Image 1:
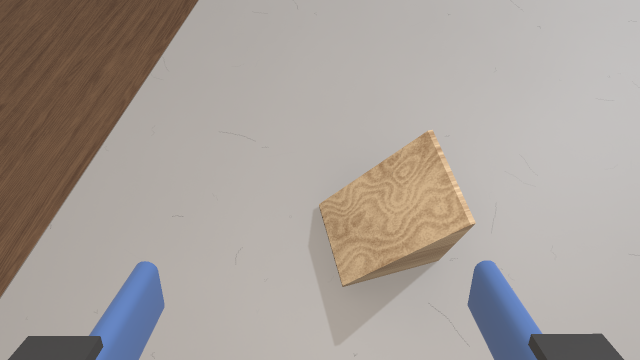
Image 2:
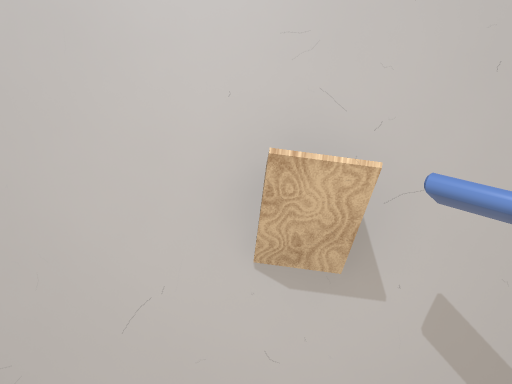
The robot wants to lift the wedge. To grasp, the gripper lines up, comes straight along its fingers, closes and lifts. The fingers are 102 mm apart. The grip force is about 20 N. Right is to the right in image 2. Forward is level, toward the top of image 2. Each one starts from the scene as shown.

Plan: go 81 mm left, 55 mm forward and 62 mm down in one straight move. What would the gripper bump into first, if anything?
The wedge

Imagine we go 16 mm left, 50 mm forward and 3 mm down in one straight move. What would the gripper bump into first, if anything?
Nothing

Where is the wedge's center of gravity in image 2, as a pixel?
[309, 202]

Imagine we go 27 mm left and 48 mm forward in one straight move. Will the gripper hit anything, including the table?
No
